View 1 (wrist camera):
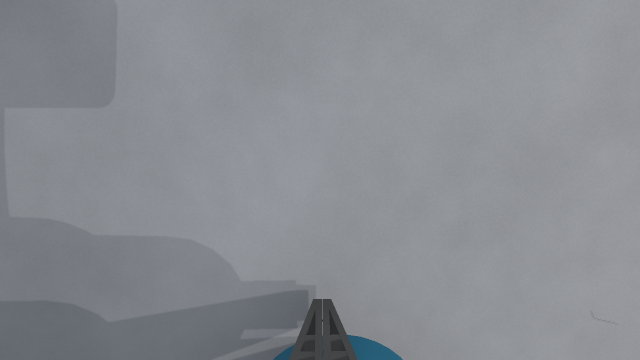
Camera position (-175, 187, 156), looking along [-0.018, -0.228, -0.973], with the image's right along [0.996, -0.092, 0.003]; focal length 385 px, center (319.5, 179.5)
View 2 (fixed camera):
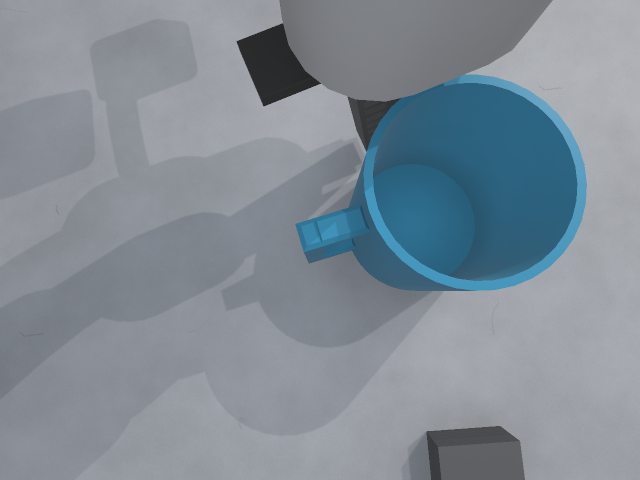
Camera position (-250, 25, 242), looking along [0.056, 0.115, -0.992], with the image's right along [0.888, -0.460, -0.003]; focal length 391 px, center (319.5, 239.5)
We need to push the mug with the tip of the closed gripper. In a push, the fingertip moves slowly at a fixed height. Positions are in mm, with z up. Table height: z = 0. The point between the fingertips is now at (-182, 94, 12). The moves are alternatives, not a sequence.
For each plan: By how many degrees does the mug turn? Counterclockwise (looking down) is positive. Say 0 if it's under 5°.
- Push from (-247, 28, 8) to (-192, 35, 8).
0
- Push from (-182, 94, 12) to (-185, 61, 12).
0
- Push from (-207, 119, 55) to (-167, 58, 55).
-27
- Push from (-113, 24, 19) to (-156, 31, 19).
0
